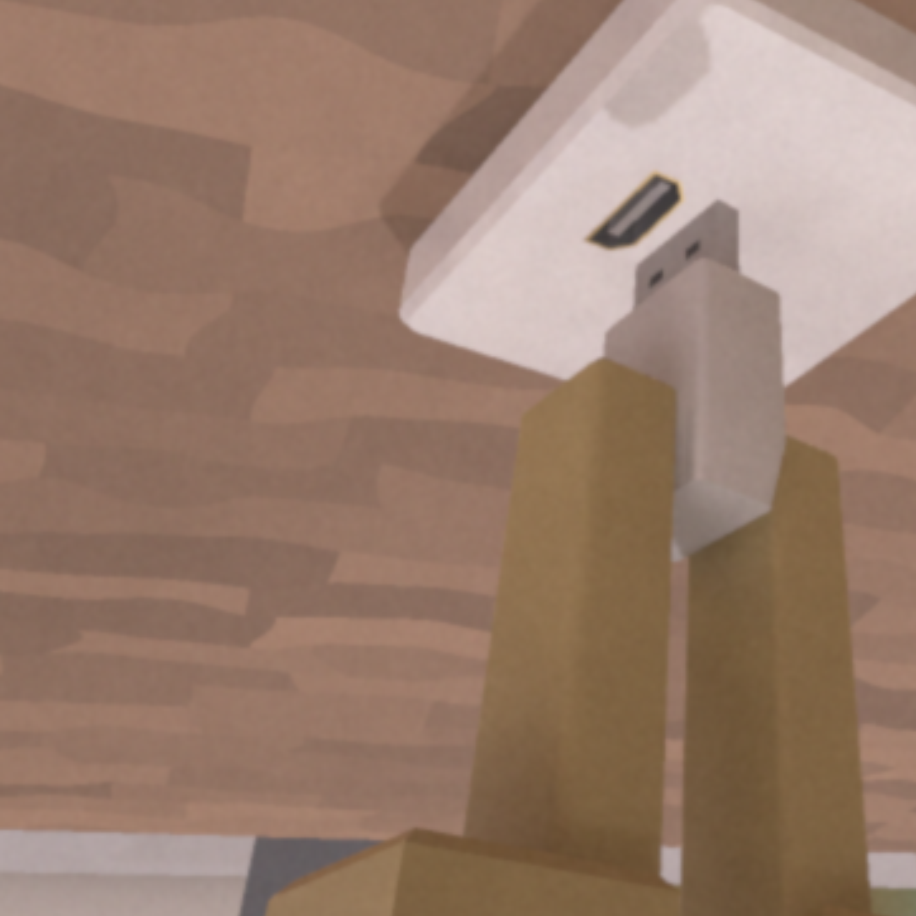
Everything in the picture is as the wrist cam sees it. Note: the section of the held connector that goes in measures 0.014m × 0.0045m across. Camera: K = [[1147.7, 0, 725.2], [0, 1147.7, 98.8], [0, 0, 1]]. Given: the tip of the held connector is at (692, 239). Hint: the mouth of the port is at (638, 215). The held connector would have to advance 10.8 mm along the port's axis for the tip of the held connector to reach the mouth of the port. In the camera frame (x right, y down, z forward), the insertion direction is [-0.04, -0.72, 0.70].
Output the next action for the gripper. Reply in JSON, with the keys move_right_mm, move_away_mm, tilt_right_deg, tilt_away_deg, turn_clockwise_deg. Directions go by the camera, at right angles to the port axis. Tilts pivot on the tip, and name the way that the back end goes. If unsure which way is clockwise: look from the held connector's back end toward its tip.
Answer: {"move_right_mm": -5.9, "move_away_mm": 9.4, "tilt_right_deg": 2, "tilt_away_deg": 1, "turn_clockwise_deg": -3}
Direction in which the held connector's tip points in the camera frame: [0.00, -0.70, 0.71]
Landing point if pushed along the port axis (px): (690, 161)
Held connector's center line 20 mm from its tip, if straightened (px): (697, 413)
